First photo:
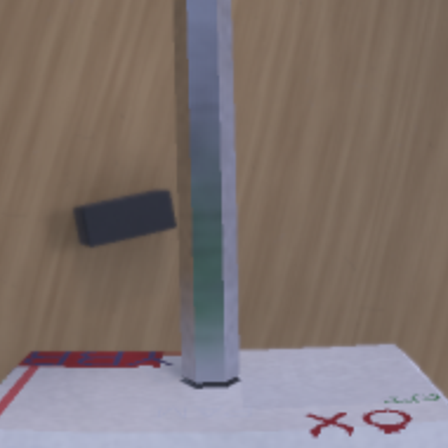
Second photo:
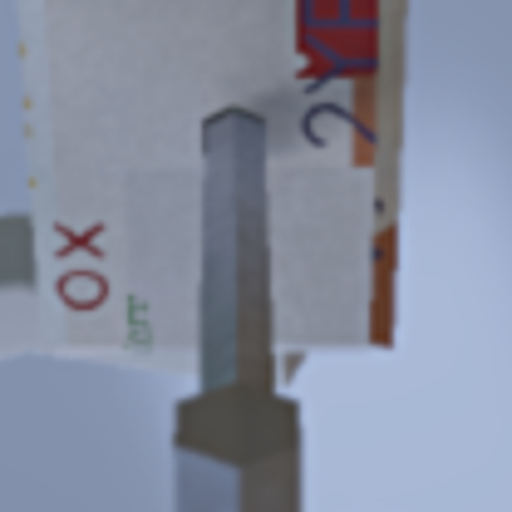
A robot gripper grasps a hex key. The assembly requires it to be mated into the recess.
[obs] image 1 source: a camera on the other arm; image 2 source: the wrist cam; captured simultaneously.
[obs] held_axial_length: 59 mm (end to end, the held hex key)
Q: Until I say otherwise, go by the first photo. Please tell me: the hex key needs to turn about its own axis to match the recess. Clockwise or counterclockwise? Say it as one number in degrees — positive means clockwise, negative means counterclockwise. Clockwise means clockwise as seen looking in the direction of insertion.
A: 0
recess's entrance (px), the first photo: x=210, y=380
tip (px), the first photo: x=210, y=378
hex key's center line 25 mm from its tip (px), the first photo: x=203, y=62
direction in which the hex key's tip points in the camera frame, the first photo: [0.02, 1.00, -0.01]
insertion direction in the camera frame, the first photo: [0.02, 1.00, -0.01]
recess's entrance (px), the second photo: x=234, y=137
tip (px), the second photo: x=234, y=138
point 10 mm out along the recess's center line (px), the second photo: x=235, y=213
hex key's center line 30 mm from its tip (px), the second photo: x=237, y=411
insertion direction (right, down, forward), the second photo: [-0.02, -0.37, 0.93]
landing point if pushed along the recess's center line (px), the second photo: x=234, y=137
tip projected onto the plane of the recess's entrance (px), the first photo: x=210, y=380
